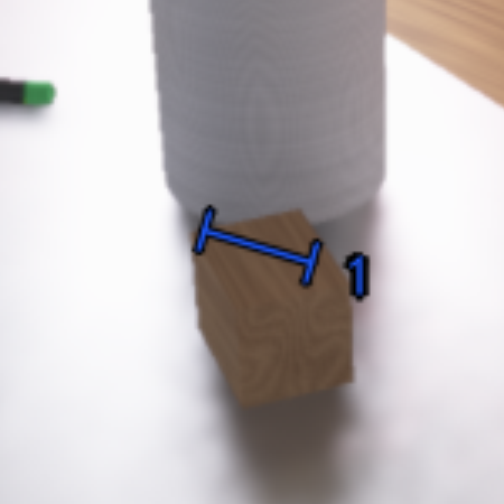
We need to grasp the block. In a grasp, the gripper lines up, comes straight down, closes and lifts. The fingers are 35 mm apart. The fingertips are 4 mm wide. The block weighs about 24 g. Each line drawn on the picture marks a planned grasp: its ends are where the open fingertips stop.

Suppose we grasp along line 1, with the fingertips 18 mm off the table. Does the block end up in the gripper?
No
